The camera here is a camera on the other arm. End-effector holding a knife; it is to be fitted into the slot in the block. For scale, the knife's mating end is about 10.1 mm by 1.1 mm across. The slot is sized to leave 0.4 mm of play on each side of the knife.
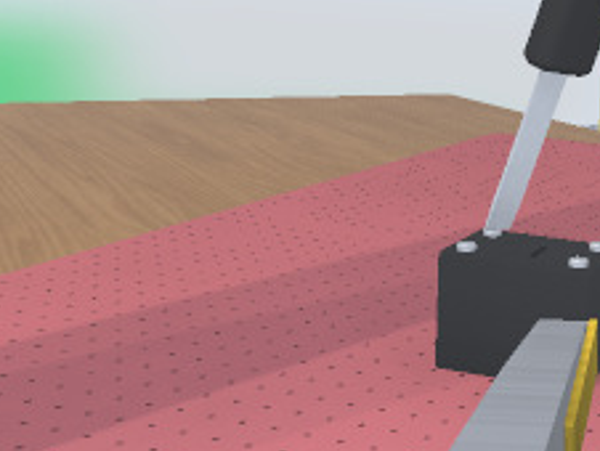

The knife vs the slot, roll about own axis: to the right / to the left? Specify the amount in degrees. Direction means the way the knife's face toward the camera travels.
Can't tell exactly from this view: probably between 39 degrees left and 4 degrees left. A closer look or another angle would help.

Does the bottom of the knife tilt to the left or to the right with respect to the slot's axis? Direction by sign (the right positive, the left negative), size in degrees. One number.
-16

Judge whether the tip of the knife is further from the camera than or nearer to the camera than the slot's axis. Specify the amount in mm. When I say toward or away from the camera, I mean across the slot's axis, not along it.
Hard to tell from this view: somewhere between 4.0 mm nearer and 8.0 mm further. I'd look again from closer, or from another side.

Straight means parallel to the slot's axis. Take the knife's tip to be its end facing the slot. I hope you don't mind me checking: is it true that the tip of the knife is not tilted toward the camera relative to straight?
Yes

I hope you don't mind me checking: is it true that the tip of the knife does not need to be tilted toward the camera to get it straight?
No

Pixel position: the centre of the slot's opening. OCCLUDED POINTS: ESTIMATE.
(538, 251)

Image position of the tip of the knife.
(497, 229)

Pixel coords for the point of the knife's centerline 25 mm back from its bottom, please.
(525, 151)

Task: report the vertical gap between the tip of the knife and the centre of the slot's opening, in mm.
5.1 mm

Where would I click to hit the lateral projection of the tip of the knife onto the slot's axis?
(539, 234)

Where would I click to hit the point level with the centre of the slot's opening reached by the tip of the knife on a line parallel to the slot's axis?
(496, 246)
